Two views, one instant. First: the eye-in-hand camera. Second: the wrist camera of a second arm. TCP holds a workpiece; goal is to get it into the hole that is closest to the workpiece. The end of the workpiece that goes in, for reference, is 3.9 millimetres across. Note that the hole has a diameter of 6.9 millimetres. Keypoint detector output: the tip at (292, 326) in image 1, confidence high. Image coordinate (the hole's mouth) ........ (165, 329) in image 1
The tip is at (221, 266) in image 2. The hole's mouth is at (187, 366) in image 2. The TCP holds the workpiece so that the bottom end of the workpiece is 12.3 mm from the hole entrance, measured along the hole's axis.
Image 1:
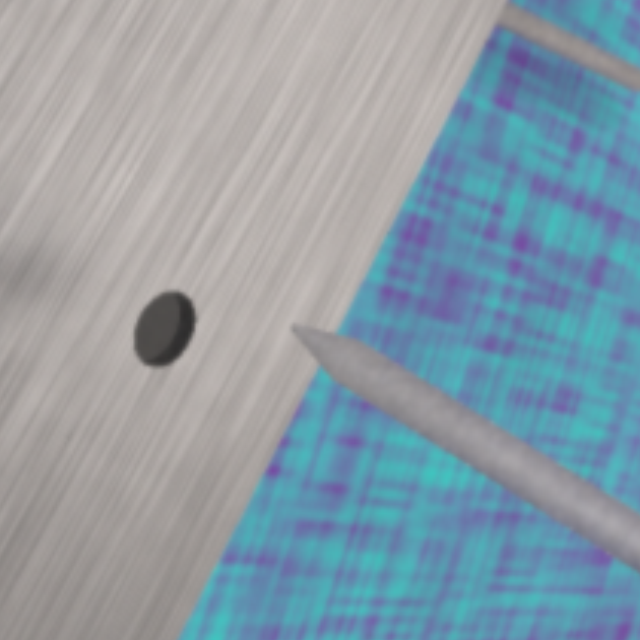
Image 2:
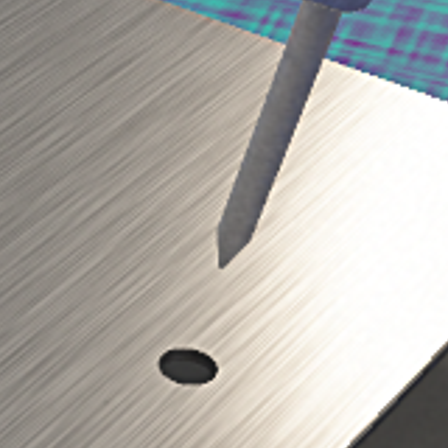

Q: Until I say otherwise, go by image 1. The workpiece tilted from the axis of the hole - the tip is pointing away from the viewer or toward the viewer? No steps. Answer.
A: Toward
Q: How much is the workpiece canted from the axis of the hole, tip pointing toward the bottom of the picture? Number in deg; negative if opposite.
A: -11.3
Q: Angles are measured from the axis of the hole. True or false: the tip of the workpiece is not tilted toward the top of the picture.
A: False
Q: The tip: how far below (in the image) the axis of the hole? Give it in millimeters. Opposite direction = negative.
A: -3.8
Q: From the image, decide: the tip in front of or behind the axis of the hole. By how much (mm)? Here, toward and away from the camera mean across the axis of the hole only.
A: 0.6 mm behind
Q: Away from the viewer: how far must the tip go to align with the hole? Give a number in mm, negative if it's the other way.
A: -0.6
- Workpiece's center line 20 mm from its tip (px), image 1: (480, 443)
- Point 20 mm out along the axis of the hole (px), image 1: (341, 392)
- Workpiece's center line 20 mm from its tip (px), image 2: (268, 146)
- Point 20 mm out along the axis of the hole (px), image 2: (214, 226)
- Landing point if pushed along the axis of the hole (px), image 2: (205, 350)
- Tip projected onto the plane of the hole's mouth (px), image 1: (186, 290)
